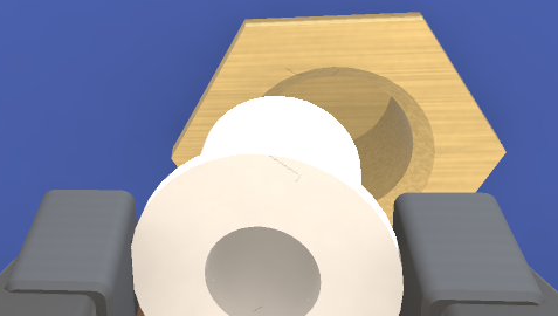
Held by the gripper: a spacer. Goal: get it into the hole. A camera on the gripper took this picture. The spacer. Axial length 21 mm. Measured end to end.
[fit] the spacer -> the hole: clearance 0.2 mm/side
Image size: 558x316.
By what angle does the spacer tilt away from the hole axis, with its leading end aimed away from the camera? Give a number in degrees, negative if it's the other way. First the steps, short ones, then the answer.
Leading end at (279, 170)
20 mm back along its center line: (262, 272)
If it were straight, that would be at (286, 291)
The difference has a component of 19.4 px towards the camera
At about 9.49 px/mm, that's 19.4 / 9.49 = 2.0 mm
Its back end leans asin(2.0 / 20) = 6° that way, so its leading end points away from the camera
Answer: 6
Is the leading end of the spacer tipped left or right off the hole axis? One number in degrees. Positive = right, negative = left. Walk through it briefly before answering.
Leading end at (279, 170)
20 mm back along its center line: (262, 272)
If it were straight, that would be at (286, 291)
The difference has a component of 20.5 px left
At about 11.63 px/mm, that's 20.5 / 11.63 = 1.8 mm
Its back end leans asin(1.8 / 20) = 5° that way, so its leading end points right
Answer: 5
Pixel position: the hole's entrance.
(334, 155)
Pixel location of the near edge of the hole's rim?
(326, 84)
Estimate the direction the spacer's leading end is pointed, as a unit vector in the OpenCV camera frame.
[0.22, -0.29, 0.93]
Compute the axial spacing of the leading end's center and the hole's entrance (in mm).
3.2 mm
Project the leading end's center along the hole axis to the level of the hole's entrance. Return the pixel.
(278, 155)
